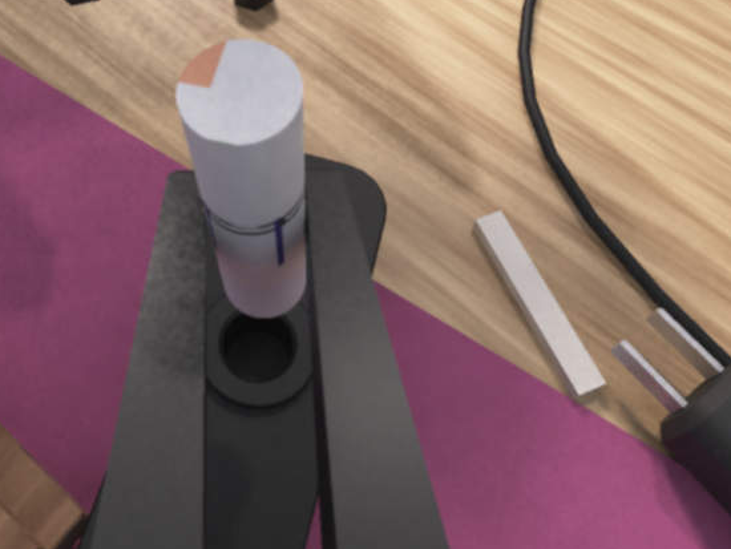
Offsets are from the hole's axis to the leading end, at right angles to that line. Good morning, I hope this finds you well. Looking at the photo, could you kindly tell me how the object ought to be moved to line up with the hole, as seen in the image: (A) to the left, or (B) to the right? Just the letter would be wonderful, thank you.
A
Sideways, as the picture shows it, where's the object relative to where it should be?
Too far right
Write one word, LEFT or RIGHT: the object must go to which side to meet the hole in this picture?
LEFT
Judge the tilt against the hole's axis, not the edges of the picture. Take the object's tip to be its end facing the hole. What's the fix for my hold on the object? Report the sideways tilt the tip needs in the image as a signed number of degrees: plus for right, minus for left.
-3°
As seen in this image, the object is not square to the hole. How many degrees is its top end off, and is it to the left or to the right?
3 degrees, to the left
